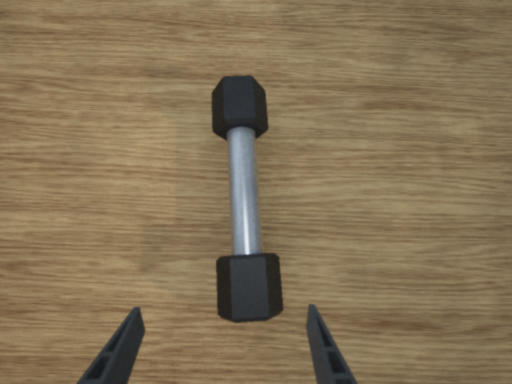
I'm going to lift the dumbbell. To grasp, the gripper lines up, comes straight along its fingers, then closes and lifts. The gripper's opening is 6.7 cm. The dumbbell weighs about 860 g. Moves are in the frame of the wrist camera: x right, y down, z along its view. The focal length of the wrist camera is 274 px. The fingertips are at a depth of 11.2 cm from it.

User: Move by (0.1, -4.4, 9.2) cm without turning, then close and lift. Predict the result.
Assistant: It slips out of the fingers as they lift.

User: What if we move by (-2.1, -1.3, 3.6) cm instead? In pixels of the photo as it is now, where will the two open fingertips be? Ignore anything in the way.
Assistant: (130, 264) and (255, 262)

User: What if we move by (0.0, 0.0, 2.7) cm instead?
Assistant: (164, 294) and (297, 292)

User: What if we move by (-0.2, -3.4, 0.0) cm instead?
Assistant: (138, 236) and (303, 234)

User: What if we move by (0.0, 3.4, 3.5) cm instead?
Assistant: (169, 353) and (295, 350)

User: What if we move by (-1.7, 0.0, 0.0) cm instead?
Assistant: (101, 319) and (266, 316)

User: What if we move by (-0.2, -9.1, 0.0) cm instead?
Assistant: (137, 95) and (302, 95)

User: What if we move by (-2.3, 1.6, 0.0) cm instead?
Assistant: (85, 358) and (250, 354)

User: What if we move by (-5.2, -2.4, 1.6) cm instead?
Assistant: (45, 252) and (190, 250)
